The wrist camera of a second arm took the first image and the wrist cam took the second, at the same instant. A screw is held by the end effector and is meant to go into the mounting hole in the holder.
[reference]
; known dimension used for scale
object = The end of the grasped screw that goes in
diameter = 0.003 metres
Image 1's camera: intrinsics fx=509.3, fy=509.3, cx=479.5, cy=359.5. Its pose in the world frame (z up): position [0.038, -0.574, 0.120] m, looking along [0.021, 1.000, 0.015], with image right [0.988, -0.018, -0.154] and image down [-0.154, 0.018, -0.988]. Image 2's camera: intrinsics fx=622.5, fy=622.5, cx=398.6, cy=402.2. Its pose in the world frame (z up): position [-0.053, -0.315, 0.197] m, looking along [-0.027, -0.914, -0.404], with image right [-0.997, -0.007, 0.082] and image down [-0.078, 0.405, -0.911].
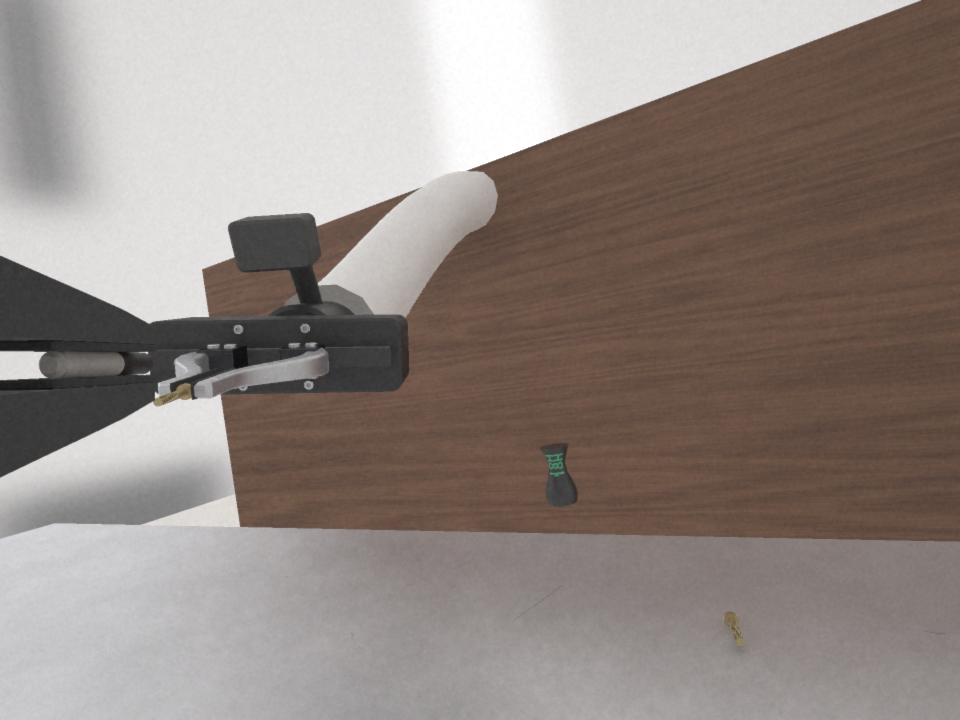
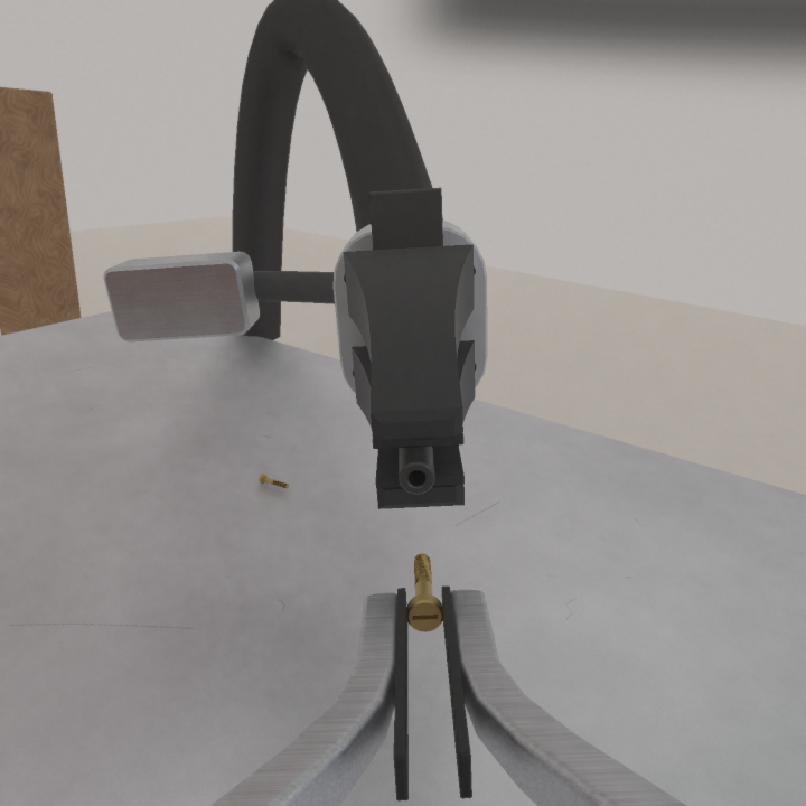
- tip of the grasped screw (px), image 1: [157, 402]
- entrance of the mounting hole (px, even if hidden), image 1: [142, 363]
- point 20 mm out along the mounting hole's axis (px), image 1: [179, 362]
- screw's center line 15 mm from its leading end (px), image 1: [183, 392]
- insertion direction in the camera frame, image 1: [0.02, 0.00, -1.00]
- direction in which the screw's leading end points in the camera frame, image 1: [0.03, 0.14, -0.99]
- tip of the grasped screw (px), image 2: [422, 560]
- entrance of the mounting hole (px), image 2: [417, 479]
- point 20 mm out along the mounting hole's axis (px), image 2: [419, 543]
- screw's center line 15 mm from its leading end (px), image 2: [424, 607]
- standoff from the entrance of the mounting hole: 7 mm
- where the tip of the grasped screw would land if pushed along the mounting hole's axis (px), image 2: [421, 536]
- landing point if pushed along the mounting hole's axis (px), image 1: [142, 404]
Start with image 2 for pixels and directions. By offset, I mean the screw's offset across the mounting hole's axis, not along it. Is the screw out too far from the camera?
Yes
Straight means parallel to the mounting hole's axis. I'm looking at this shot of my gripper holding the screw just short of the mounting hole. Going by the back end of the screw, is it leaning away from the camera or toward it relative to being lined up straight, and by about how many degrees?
Toward the camera, 8°
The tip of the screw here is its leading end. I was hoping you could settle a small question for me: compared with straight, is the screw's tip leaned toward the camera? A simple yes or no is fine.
No
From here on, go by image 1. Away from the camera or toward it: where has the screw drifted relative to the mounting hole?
Away from it
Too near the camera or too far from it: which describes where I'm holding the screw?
Too far from it.
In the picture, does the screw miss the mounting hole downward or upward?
It misses downward in the picture.
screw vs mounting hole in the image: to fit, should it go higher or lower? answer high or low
high
